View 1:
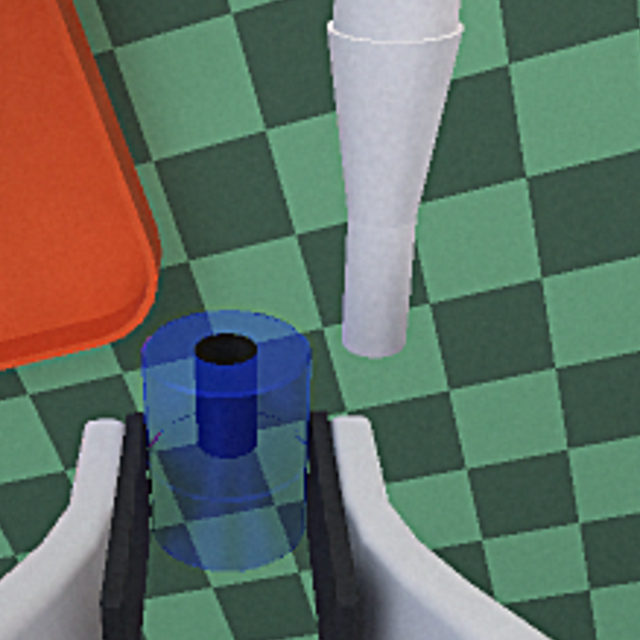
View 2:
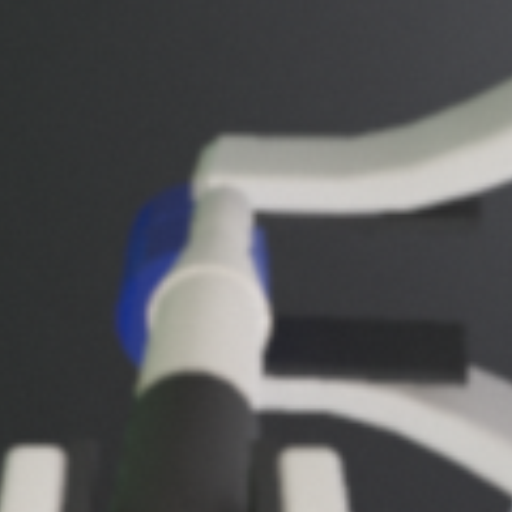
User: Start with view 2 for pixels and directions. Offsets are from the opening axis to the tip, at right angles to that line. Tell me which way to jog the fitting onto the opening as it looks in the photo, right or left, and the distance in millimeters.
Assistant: Left, 3 millimeters
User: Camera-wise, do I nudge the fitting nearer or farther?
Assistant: farther
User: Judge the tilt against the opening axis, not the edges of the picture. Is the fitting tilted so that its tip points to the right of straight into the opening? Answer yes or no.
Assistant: yes
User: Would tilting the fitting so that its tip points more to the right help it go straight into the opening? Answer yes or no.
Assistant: no
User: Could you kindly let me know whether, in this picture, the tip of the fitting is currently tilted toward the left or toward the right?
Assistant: The tip is tilted toward the right.
